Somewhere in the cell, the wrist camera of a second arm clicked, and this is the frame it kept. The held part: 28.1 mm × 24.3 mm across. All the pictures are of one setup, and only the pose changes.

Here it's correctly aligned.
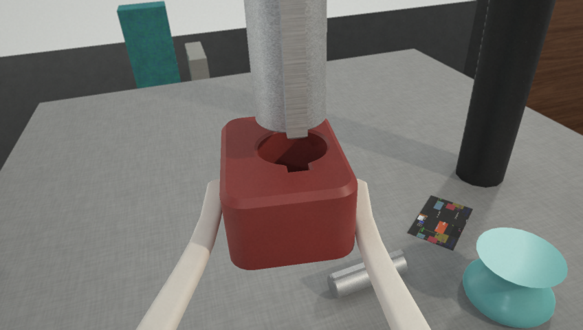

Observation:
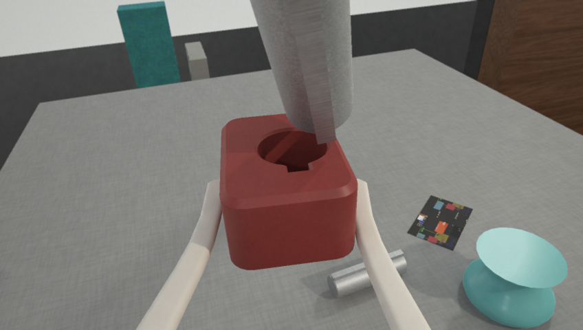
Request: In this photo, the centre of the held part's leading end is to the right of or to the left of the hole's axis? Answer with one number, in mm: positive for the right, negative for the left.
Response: 9.9
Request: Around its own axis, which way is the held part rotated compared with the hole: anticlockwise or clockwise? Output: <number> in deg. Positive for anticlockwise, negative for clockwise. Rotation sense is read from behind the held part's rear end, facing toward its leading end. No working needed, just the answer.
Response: -3
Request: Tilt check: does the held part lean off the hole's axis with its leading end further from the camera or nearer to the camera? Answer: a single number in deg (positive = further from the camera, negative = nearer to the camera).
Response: 32
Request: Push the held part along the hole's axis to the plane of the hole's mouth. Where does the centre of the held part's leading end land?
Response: (319, 135)

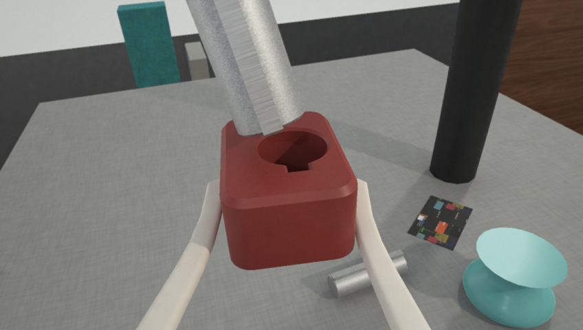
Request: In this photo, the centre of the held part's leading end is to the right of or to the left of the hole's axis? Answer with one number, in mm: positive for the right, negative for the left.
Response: -6.5
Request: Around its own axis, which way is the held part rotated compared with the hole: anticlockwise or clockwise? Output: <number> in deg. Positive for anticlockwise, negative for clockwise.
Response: 0
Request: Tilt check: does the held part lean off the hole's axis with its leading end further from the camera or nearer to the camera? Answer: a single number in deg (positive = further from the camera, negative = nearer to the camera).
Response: -12
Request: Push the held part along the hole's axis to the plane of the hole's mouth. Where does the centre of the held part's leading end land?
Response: (274, 147)

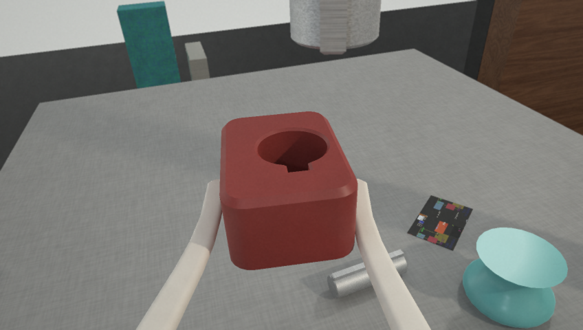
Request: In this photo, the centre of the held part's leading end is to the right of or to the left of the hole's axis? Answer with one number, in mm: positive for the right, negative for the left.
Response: 13.8
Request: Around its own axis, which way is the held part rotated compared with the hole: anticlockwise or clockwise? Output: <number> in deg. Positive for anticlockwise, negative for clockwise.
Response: -14
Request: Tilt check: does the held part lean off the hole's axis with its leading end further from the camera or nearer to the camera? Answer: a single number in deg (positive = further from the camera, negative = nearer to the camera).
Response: 0
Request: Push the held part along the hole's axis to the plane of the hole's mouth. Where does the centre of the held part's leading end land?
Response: (332, 160)

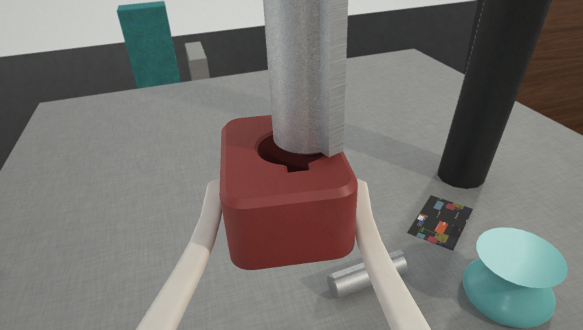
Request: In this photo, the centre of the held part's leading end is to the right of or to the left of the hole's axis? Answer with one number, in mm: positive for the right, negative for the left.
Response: 5.4
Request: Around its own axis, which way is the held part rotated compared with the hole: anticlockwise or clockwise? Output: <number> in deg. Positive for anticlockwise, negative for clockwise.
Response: 28
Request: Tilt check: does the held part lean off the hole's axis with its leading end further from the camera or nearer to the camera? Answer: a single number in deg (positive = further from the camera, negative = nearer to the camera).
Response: 0
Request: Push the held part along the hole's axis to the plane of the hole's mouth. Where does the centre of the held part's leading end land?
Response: (307, 141)

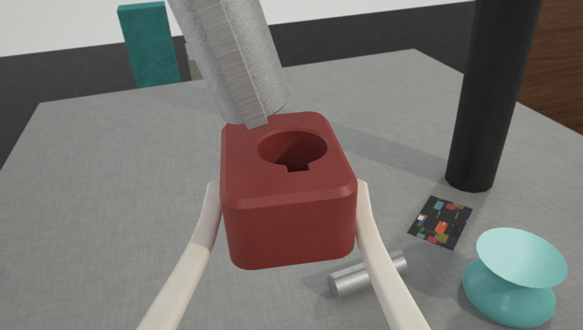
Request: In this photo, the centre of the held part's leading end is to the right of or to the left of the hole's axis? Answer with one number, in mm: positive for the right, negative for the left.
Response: -11.4
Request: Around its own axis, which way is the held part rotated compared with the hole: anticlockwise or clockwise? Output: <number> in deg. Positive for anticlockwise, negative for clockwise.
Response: -1
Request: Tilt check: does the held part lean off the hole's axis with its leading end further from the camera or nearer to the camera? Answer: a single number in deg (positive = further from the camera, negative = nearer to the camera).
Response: 3
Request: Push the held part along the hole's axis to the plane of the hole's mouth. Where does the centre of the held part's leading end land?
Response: (260, 148)

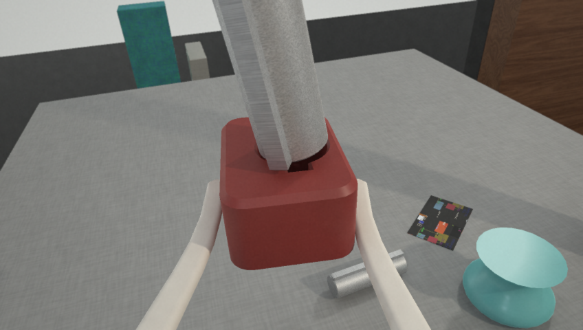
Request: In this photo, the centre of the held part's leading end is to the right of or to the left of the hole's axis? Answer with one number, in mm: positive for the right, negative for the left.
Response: 0.6
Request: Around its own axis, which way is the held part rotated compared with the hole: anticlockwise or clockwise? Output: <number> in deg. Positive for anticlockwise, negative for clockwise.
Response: -25
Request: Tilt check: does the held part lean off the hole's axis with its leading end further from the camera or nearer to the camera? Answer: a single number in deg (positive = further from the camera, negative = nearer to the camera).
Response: 2
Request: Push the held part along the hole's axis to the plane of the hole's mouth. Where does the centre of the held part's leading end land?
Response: (294, 150)

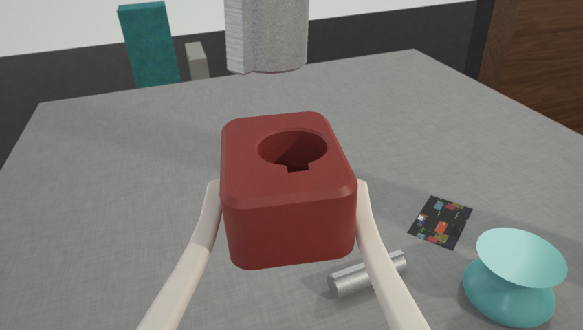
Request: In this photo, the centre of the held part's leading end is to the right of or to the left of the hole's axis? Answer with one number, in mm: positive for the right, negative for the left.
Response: -6.3
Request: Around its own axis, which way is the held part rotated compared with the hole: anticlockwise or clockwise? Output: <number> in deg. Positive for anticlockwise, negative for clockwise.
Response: -42
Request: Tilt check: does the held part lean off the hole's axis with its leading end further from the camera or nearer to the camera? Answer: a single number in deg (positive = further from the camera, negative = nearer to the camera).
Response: -2
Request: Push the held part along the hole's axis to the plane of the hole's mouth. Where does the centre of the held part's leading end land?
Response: (274, 143)
